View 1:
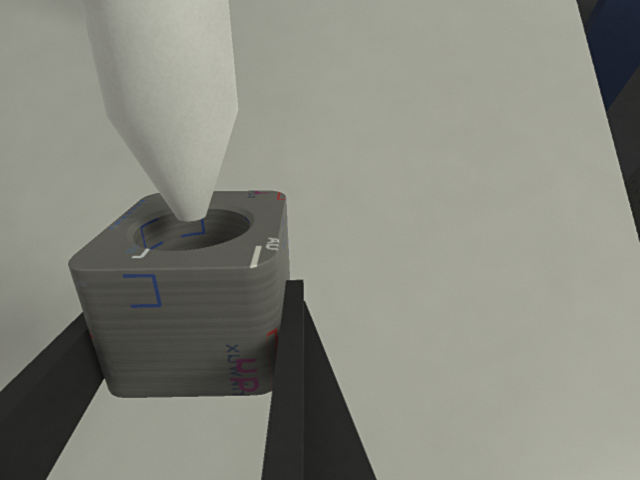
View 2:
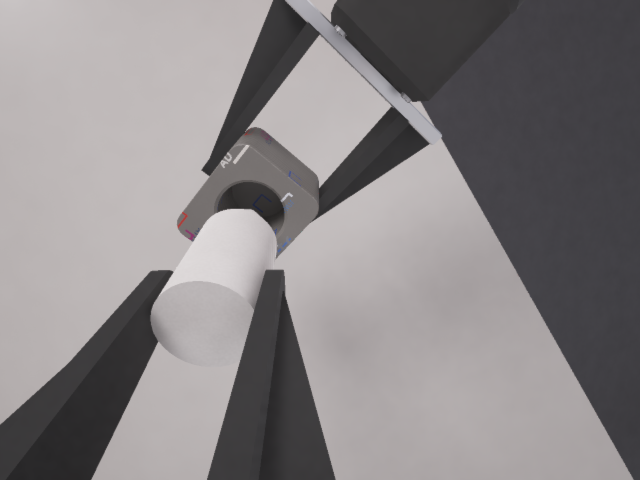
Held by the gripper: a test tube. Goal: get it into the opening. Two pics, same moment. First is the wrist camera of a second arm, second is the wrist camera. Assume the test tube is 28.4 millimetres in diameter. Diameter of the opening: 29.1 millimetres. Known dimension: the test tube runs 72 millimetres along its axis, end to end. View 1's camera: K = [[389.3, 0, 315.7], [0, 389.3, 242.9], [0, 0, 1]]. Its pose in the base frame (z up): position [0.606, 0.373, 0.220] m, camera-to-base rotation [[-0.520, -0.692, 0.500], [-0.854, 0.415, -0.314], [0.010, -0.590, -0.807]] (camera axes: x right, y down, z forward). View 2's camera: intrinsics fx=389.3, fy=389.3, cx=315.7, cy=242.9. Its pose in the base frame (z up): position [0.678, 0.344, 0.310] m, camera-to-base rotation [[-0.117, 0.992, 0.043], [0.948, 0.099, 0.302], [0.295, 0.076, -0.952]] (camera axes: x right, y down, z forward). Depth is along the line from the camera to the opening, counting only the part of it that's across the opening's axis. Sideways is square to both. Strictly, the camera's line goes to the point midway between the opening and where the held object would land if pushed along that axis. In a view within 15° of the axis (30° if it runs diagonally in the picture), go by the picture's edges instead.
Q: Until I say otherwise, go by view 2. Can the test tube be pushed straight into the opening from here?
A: Yes. It's lined up and straight, so slide it straight in.
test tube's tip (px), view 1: (191, 216)
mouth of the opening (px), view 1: (192, 223)
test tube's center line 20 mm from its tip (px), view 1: (179, 136)
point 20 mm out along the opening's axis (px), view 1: (180, 145)
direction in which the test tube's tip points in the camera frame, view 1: [0.01, 0.90, 0.43]
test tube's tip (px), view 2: (249, 217)
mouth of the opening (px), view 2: (250, 215)
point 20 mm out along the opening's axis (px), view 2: (242, 235)
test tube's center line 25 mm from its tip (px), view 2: (238, 244)
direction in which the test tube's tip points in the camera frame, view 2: [0.01, -0.46, 0.89]
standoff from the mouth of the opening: 2.1 mm
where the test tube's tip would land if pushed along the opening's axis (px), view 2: (250, 215)
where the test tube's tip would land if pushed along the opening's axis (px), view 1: (193, 223)

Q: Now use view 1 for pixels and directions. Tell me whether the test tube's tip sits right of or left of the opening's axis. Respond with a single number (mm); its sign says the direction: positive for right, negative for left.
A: 0.0
